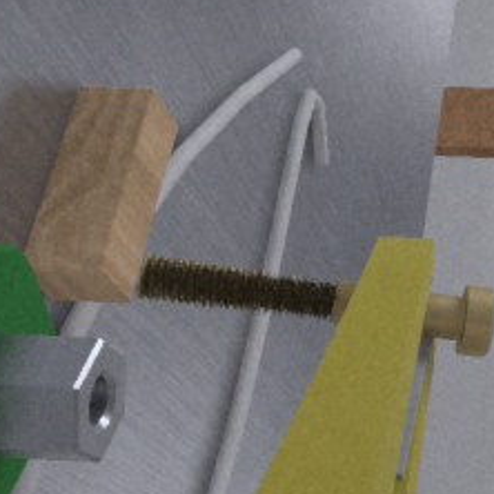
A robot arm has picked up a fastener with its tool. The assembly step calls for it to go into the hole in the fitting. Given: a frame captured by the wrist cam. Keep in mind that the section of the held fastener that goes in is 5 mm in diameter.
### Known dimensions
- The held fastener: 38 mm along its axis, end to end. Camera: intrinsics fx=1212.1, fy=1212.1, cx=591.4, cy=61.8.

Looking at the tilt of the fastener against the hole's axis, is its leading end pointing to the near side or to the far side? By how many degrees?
15 degrees to the near side
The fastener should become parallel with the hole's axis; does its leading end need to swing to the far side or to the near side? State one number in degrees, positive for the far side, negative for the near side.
15
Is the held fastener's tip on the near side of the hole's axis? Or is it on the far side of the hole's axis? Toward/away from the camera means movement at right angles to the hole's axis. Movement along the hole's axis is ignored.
near side
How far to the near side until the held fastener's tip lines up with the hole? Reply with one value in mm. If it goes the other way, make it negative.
-8.7
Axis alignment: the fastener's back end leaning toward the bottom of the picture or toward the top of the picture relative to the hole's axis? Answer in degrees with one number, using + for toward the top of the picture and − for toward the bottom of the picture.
-5
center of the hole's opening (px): [102, 400]
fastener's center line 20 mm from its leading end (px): [331, 301]
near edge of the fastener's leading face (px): [138, 274]
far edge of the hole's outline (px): [113, 400]
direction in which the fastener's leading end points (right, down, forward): [-0.97, -0.17, -0.18]
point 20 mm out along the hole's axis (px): [280, 409]
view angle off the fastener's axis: 82 degrees
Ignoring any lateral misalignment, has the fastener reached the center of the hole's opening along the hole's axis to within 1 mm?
no
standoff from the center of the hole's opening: 6.1 mm
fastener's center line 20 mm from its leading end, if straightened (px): [327, 283]
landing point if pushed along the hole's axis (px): [85, 273]
